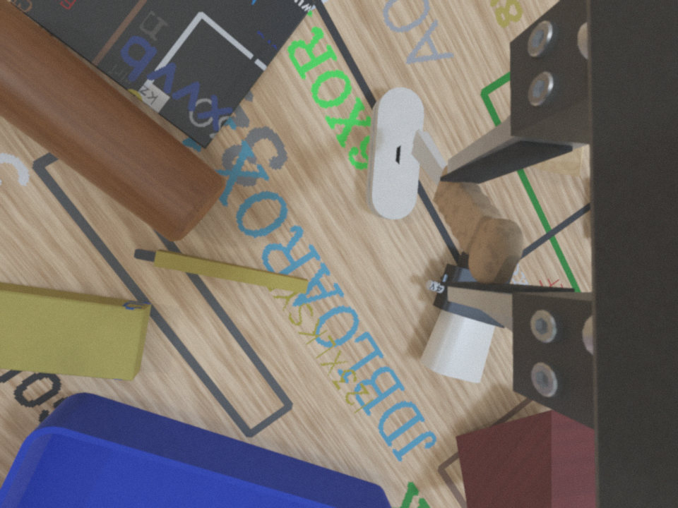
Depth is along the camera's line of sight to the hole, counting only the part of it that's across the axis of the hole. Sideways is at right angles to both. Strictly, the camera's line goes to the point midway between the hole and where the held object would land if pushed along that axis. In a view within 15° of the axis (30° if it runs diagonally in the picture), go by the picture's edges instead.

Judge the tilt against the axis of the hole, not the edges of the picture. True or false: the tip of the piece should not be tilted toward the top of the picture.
True
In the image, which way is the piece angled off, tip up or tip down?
Tip up
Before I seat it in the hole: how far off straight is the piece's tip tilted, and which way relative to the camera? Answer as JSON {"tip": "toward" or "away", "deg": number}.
{"tip": "away", "deg": 18.9}
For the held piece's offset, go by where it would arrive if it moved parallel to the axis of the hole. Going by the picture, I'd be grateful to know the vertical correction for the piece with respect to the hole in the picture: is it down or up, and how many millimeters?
Down, 4 mm
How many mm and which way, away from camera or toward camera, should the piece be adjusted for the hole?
2 mm toward the camera.
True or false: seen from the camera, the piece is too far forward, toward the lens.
False
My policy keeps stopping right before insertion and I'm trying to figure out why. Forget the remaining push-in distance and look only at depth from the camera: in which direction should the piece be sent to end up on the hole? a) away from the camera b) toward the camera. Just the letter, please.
b
